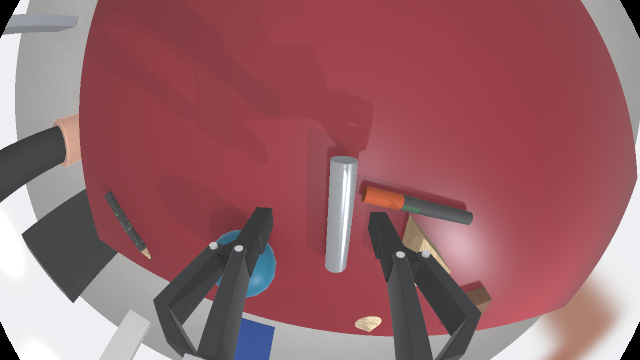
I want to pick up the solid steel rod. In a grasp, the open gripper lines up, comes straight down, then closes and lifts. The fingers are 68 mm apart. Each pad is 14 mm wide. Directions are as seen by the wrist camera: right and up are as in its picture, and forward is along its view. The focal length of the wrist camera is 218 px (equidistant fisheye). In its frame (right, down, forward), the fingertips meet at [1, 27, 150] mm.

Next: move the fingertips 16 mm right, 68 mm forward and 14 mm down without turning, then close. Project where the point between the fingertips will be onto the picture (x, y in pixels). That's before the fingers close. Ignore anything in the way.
[336, 221]

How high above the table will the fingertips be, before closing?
9 mm

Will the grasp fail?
No
